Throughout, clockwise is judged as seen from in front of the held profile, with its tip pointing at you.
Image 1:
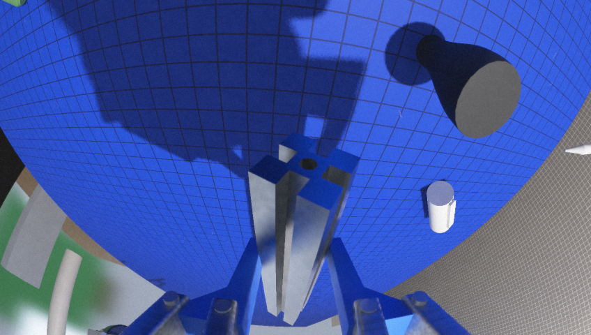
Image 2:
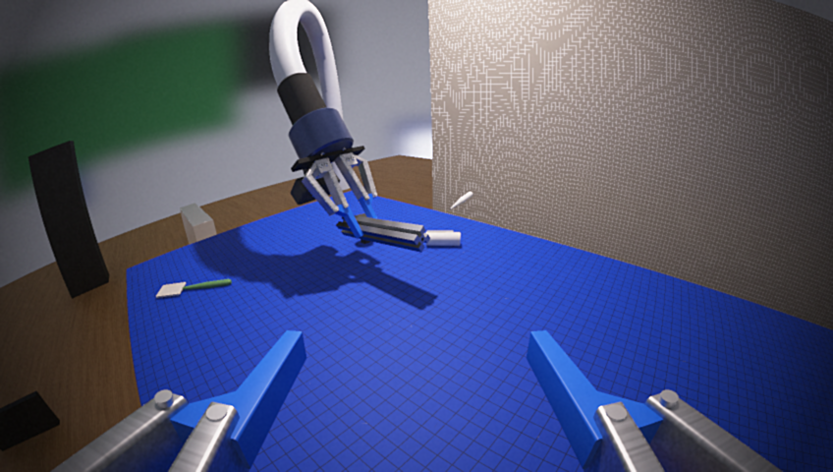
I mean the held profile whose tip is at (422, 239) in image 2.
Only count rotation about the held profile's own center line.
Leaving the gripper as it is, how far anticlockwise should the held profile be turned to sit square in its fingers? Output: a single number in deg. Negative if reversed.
-30.3
